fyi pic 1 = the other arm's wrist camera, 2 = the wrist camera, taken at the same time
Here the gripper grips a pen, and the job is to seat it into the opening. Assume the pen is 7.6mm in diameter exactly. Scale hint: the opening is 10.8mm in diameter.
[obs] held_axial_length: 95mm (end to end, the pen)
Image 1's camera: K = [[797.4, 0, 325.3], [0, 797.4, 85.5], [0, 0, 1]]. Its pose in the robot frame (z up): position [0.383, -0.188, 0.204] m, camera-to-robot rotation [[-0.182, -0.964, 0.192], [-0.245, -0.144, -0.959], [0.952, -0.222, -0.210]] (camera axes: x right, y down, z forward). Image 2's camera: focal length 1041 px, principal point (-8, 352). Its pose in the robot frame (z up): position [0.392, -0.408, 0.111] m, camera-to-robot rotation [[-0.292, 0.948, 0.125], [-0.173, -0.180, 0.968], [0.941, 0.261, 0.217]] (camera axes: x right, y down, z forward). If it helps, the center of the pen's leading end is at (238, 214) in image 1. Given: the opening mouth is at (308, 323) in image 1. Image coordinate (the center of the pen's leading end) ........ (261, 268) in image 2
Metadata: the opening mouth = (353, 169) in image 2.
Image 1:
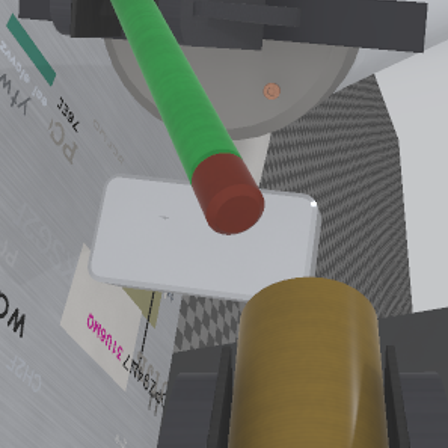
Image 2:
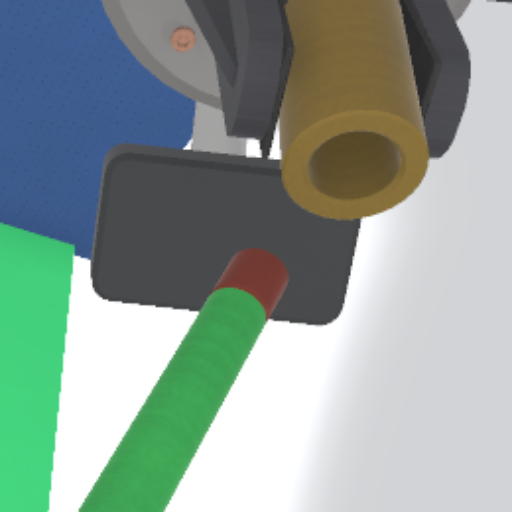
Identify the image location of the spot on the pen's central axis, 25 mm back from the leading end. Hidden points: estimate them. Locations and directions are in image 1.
(189, 117)
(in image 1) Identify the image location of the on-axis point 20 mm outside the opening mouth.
(309, 215)
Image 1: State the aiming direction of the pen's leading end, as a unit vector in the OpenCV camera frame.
[0.38, 0.45, -0.81]
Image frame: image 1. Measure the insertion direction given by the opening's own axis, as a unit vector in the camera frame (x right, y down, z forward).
[0.02, 0.54, -0.84]
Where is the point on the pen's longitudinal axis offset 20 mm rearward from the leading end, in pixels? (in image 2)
(204, 367)
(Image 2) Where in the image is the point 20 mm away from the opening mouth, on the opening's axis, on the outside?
(368, 286)
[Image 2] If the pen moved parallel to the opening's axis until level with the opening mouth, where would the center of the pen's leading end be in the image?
(260, 232)
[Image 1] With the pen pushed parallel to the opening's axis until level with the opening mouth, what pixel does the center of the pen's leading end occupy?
(233, 253)
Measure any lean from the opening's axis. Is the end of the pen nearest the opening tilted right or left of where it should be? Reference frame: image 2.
right
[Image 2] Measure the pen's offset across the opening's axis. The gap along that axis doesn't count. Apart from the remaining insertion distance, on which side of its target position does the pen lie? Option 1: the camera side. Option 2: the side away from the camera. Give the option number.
2
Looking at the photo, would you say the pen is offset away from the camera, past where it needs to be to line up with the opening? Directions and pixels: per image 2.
Yes
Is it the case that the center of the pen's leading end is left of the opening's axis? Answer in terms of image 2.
Yes
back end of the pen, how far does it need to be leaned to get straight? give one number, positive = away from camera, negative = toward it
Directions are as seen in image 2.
+10°
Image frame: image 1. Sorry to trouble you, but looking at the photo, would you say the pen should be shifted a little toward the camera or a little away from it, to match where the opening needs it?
away
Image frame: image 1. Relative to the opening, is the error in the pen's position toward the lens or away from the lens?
Toward the lens
